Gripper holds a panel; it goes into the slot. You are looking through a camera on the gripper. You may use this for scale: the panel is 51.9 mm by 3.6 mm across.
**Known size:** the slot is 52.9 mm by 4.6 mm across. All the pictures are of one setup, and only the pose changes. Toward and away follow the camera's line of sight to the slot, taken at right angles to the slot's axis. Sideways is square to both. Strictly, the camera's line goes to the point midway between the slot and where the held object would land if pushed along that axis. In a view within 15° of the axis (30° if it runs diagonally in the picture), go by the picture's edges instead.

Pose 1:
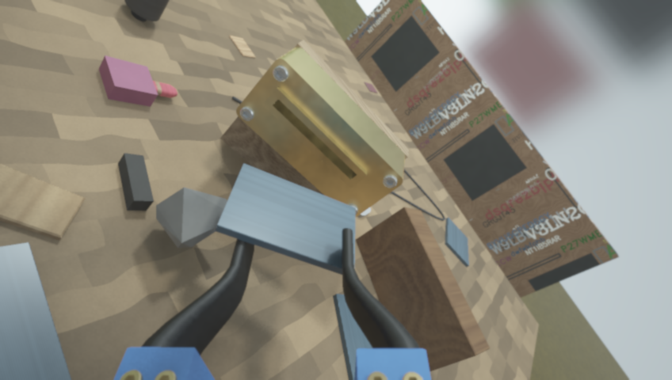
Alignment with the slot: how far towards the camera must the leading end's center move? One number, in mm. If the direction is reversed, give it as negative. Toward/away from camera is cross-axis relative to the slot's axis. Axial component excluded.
+7.5

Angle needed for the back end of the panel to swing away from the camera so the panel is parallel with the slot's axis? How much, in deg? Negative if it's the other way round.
-2

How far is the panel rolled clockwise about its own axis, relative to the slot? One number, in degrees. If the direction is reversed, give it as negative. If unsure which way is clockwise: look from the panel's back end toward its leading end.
-17
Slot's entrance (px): (316, 141)
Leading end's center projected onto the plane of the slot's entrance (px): (317, 157)

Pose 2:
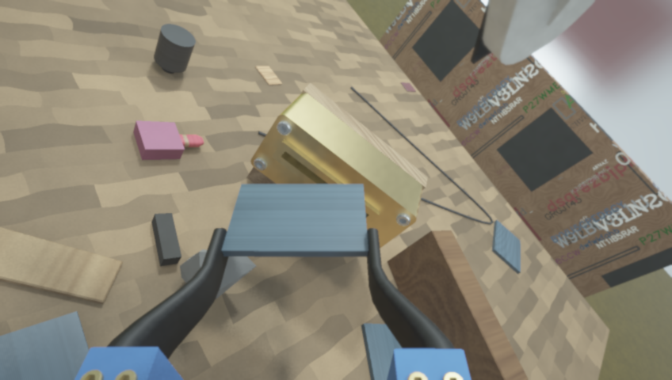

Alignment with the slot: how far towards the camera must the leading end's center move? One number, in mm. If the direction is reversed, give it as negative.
-12.1

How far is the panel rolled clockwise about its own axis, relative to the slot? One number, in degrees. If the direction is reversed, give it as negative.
-34
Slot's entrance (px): (325, 186)
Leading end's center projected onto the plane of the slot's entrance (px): (320, 160)

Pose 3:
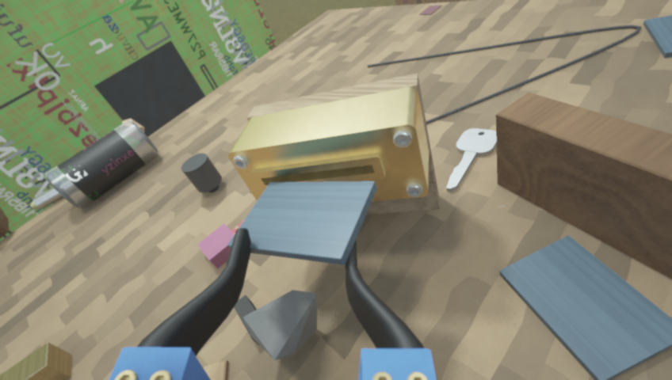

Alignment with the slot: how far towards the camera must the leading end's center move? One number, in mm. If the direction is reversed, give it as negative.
-3.2

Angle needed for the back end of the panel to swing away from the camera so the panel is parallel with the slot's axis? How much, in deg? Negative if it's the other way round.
-6

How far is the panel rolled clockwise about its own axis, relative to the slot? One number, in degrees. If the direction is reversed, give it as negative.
-4
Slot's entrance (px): (314, 175)
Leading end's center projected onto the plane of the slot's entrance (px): (323, 172)
